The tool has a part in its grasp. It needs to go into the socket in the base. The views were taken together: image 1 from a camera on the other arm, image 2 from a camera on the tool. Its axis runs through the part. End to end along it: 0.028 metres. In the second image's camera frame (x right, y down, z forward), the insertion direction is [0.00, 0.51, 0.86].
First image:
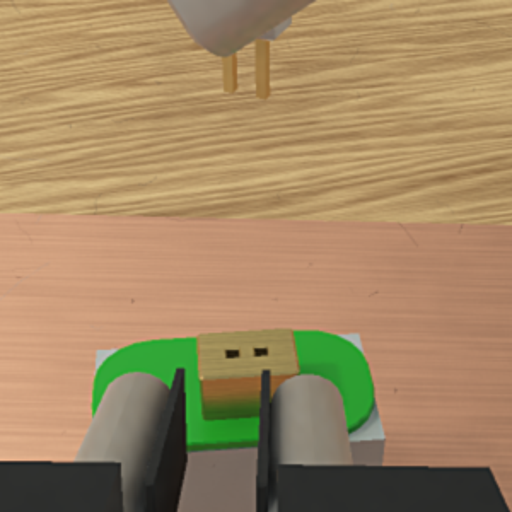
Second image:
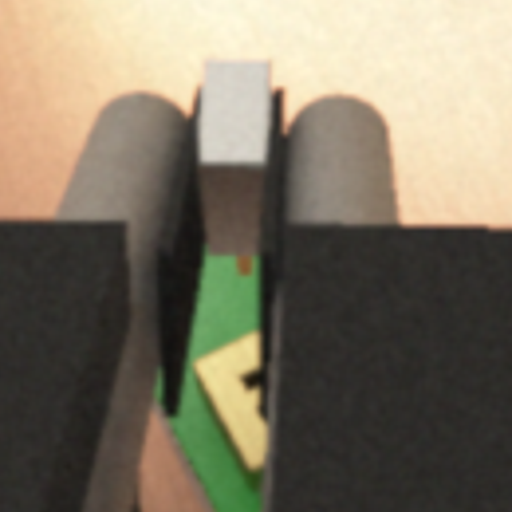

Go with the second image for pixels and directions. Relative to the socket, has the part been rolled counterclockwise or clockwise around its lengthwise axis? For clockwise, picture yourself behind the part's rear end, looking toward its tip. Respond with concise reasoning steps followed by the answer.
Across its tip, its midline runs from (239, 247) to (253, 247)
Matched to the socket, that would run from (240, 250) to (252, 244)
So it's rolled about 30° clockwise
Answer: Clockwise
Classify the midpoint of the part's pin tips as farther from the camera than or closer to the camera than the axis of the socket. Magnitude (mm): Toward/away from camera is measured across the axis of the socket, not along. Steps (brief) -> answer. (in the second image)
The second image: tip at (246, 247), socket at (260, 395)
The first image: tip at (246, 93), socket at (247, 351)
Let g be the gap along the axis, d the offset away from the second image's camera, and s the offset to the right in the second image
s ≈ -0.2 mm
In the second image it looks 15.4 mm out along the axis: 0.34 g + 0.94 d = 15.4
In the first image it looks 36.6 mm out along the axis: 0.76 g + 0.22 d + 0.61 s = 36.6
Solving: g = 48.7 mm, d = -1.2 mm
Answer: Closer, 1.2 mm
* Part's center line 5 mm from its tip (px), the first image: (245, 58)
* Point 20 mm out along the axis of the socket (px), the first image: (244, 258)
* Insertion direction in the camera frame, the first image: [0.01, 0.72, 0.69]
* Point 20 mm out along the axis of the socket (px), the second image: (255, 339)
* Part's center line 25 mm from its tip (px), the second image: (236, 124)
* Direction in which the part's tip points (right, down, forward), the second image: [0.00, 0.51, 0.86]
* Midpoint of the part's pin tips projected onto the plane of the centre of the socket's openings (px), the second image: (259, 403)
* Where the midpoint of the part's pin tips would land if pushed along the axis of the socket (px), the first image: (253, 353)
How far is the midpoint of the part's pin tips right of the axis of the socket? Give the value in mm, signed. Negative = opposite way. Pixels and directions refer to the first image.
1.1
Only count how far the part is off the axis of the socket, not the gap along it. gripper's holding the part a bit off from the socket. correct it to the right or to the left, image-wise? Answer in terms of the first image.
to the left
